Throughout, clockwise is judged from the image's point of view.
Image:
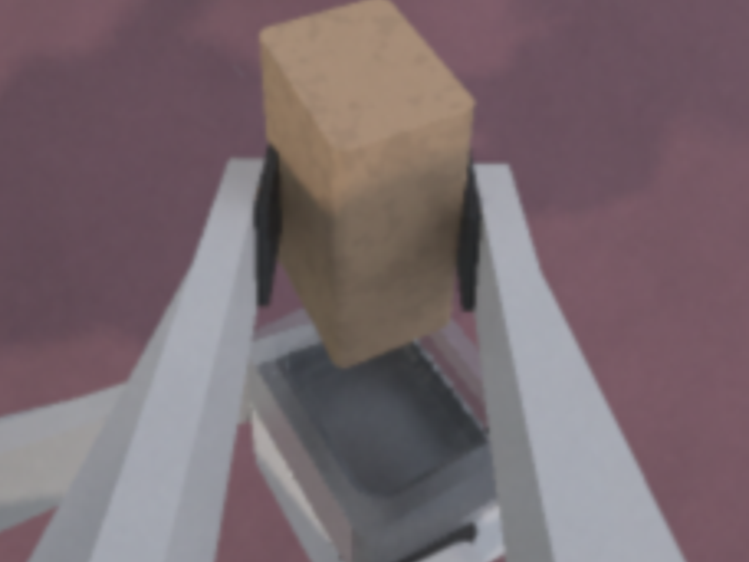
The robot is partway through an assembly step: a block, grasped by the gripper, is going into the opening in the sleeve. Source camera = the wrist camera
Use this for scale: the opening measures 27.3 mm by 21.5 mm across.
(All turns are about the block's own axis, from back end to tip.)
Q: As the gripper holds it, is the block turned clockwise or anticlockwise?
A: Anticlockwise

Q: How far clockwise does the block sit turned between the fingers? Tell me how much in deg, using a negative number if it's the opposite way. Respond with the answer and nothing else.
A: -27
